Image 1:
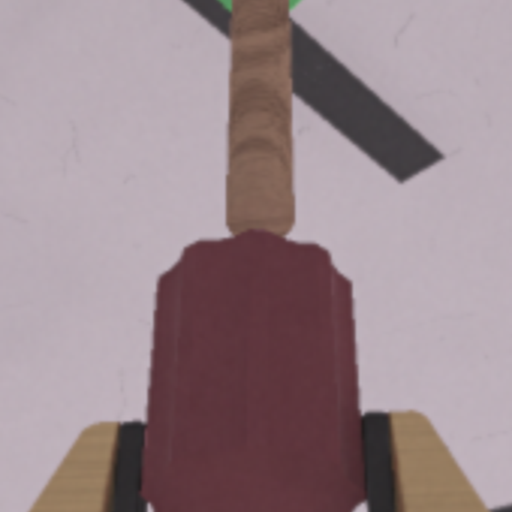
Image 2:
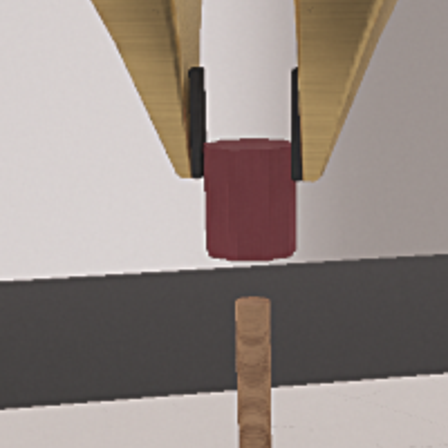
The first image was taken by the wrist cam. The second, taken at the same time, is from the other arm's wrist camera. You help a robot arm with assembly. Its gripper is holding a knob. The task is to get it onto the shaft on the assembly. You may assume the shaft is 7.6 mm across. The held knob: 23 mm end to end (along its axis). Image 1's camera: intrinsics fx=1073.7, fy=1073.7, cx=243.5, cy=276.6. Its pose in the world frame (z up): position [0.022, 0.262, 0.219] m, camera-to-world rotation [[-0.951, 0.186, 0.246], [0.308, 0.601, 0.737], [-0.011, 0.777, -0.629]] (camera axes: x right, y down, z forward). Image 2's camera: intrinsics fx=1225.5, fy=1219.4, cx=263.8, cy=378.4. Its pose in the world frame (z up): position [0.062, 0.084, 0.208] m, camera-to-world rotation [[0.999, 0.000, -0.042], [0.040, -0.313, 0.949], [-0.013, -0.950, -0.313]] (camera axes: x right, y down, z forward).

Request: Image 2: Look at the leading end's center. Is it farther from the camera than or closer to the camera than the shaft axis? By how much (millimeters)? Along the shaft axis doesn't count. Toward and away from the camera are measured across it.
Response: 2 mm closer
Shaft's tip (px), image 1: (260, 220)
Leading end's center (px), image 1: (254, 292)
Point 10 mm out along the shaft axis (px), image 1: (259, 292)
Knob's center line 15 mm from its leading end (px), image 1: (253, 419)
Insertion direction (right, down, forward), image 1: [0.01, -0.78, 0.63]
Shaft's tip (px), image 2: (252, 301)
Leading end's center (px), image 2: (251, 252)
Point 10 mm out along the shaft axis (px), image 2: (251, 256)
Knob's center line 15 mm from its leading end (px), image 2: (250, 183)
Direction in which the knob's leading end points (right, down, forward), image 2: [0.01, 0.95, 0.31]
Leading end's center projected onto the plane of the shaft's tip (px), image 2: (252, 303)
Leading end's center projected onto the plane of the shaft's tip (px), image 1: (254, 209)

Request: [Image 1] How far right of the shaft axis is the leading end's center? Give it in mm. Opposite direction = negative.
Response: -1

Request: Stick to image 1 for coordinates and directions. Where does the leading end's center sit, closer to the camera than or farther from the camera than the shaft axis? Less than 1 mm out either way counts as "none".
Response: Closer

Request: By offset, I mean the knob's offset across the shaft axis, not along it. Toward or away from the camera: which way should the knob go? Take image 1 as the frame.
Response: Away from the camera
